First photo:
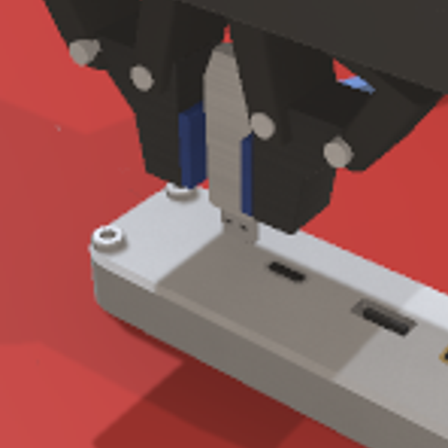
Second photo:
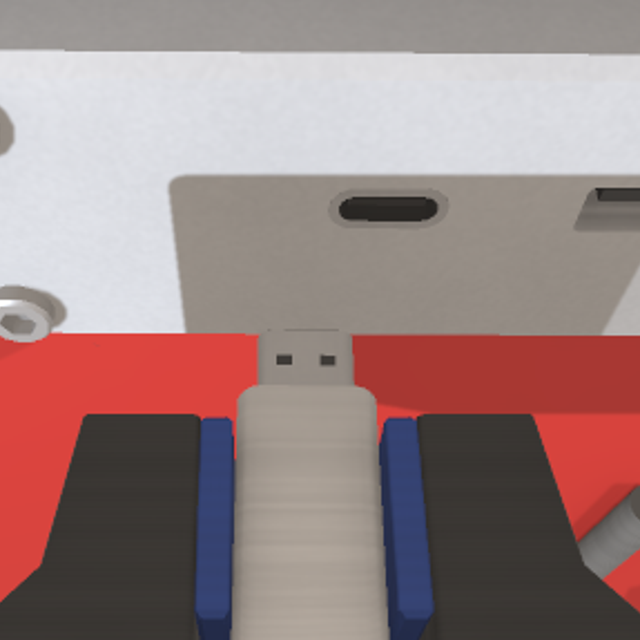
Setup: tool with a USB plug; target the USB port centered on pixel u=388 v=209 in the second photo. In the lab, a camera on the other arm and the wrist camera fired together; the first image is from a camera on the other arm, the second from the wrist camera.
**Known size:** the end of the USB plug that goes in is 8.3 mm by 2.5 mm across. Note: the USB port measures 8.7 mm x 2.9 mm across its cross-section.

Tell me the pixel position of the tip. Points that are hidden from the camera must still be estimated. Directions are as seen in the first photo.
[240, 235]

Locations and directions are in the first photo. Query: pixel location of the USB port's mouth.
[286, 272]

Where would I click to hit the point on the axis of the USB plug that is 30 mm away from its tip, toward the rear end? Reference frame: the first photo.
[236, 101]

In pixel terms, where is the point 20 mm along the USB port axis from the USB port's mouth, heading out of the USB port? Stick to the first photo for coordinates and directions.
[287, 190]

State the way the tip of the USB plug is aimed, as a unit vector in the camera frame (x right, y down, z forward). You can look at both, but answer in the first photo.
[-0.05, 0.82, 0.56]

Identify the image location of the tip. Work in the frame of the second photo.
[304, 337]

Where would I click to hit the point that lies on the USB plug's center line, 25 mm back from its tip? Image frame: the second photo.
[308, 608]

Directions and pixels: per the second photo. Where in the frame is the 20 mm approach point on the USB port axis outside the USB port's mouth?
[405, 404]

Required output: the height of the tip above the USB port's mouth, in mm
9.5 mm

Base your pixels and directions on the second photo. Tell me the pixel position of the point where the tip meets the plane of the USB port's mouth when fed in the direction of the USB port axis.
[302, 253]

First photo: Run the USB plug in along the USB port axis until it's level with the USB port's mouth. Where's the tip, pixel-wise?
[240, 273]

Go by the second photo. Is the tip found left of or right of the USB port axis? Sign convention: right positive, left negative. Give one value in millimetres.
-7.9

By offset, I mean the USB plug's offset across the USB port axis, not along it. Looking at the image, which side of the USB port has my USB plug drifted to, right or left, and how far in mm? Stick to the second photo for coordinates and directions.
Left, 7.9 mm

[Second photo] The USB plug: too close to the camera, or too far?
Too far

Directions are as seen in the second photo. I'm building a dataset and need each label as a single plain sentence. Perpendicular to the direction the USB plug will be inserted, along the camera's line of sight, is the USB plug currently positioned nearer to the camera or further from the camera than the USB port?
It is positioned further from the camera.

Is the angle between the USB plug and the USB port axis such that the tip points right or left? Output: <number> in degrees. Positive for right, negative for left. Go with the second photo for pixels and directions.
1
